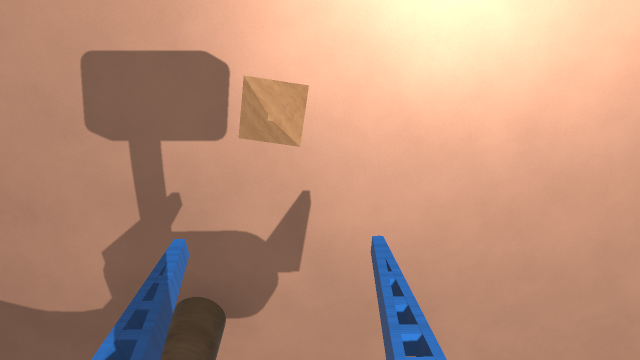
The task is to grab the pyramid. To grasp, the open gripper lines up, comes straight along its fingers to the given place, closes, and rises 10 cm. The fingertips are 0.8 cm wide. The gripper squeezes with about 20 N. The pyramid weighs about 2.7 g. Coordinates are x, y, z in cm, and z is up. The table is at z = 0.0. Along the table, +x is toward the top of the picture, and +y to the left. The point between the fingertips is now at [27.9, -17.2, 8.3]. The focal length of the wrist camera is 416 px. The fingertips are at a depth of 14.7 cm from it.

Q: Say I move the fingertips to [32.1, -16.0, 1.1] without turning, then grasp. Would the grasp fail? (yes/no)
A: yes

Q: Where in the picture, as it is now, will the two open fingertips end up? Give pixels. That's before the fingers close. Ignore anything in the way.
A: [193, 90] and [331, 88]

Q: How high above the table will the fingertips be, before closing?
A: 1.1 cm

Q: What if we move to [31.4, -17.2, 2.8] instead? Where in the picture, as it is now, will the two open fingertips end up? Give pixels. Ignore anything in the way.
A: [211, 111] and [358, 110]

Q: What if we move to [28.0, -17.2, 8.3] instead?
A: [187, 244] and [371, 241]

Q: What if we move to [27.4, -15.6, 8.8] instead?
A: [137, 267] and [326, 264]

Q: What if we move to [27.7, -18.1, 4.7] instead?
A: [231, 206] and [381, 204]

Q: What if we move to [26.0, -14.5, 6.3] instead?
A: [140, 260] and [298, 258]

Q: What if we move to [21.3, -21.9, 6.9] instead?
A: [320, 356] and [465, 353]

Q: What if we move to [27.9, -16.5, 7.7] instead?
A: [172, 237] and [349, 235]

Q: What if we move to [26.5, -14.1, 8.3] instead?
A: [106, 280] and [285, 277]
